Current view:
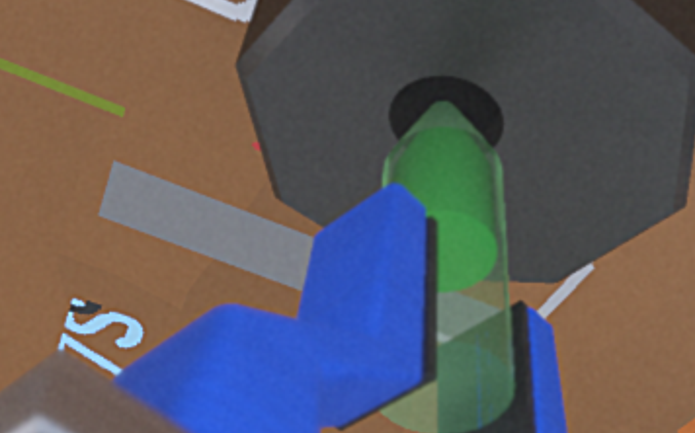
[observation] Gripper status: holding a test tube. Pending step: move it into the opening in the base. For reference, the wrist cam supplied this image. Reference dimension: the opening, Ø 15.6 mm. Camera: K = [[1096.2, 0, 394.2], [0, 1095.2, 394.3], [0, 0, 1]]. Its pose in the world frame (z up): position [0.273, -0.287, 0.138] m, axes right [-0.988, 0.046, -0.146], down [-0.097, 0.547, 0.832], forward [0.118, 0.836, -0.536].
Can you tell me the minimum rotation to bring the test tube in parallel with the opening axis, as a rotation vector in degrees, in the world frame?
[-8, 7, 0]
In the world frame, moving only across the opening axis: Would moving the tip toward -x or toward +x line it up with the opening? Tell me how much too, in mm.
-x, 0.2 mm
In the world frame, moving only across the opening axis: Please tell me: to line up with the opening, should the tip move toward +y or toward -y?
+y
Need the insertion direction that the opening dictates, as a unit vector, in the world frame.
[0.00, 0.00, -1.00]
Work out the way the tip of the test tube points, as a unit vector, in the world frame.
[0.12, 0.13, -0.98]
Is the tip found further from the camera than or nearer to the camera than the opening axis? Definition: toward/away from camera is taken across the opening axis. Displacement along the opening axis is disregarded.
nearer
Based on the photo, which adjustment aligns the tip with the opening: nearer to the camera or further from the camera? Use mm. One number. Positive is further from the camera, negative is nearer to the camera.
3.0
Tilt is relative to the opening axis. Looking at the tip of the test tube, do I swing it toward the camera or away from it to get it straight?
Toward
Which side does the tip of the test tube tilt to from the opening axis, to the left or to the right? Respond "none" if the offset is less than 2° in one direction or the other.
left
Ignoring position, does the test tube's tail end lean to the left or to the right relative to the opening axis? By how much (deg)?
right, 5.8°
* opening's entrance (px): [445, 121]
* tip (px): [442, 113]
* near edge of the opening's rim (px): [453, 76]
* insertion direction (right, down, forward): [0.15, -0.83, 0.54]
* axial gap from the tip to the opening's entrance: 1.7 mm
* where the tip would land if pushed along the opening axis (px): [444, 104]
